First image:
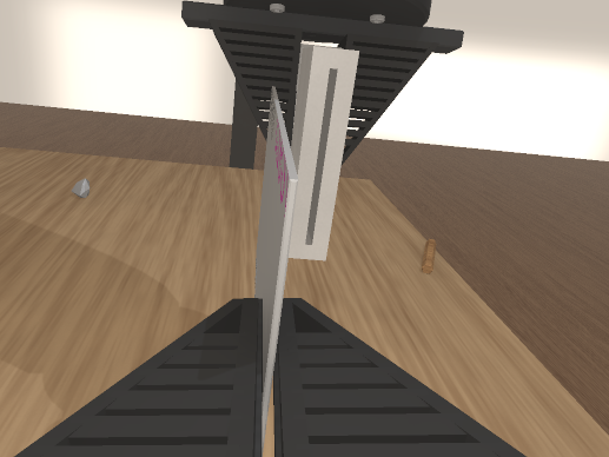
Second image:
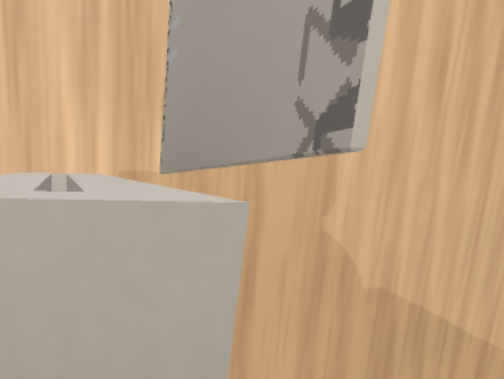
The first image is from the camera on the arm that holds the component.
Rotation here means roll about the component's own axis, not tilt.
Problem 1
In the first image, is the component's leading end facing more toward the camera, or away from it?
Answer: away
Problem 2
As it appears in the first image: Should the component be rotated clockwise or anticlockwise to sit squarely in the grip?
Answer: anticlockwise
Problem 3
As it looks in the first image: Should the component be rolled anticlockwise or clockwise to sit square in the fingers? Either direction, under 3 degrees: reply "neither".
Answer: anticlockwise
